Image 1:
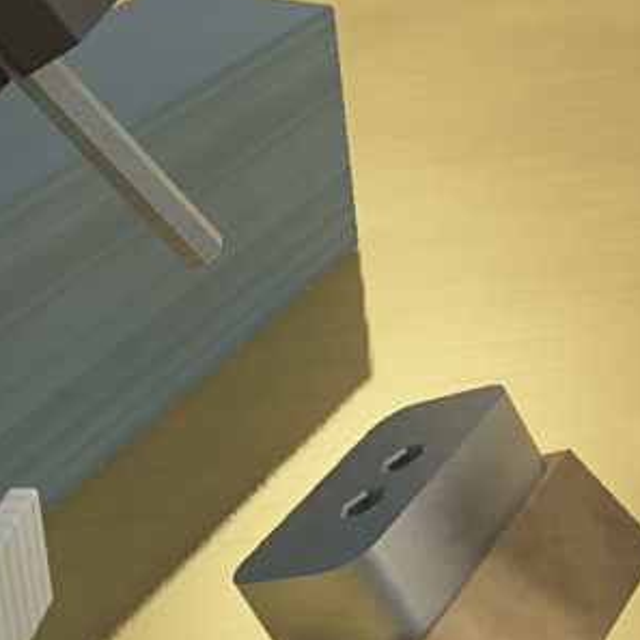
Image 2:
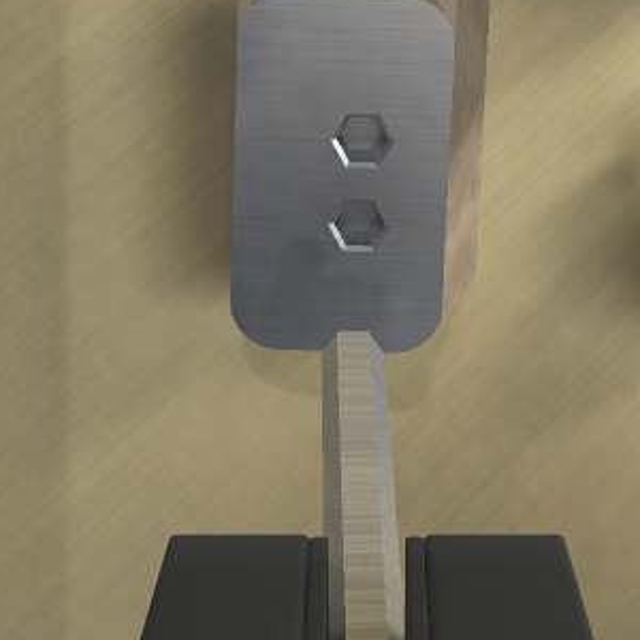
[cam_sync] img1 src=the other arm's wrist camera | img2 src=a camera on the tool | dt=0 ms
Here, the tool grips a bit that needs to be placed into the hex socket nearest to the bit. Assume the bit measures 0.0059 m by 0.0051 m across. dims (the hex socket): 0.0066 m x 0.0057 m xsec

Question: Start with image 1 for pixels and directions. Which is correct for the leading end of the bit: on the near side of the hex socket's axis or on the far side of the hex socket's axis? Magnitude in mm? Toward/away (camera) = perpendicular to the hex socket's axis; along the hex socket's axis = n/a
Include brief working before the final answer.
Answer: Image 1: tip at [208, 255], hex socket at [362, 502]
Image 2: tip at [352, 350], hex socket at [359, 225]
Let g be the gap along the axis, d the offset away from image 1's camera, and s the offset to the right in image 1
s ≈ -0.5 mm
In image 1 it looks 37.4 mm out along the axis: 0.94 g + 0.34 d = 37.4
In image 2 it looks 11.7 mm out along the axis: 0.3 g - 0.67 d - 0.68 s = 11.7
Solving: g = 39.5 mm, d = 0.7 mm
So: far side, 0.7 mm

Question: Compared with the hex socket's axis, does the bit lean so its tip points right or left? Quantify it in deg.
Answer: right, 11°

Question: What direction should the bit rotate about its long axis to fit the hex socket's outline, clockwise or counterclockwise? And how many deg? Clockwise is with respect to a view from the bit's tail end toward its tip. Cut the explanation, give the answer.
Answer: clockwise, 2°

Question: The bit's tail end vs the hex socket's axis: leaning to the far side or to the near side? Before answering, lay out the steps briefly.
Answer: If it were straight, the bit would be seen about 83° from end-on
It's seen about 70° from end-on
Its tail end leans 83 - 70 = 13° to the near side, so its tip points to the far side
So: near side
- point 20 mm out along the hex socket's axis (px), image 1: [289, 380]
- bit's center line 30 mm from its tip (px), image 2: [365, 625]
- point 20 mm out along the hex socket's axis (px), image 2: [360, 280]
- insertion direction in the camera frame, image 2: [-0.01, -0.13, 0.99]
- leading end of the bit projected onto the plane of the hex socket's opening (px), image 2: [352, 224]
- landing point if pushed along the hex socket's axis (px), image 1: [358, 502]

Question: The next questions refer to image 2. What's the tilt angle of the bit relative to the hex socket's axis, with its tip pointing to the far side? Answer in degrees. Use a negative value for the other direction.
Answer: -17

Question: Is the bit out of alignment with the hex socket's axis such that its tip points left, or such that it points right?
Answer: left

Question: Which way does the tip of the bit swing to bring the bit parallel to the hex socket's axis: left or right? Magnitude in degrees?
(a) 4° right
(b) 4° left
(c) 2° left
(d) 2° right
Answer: d
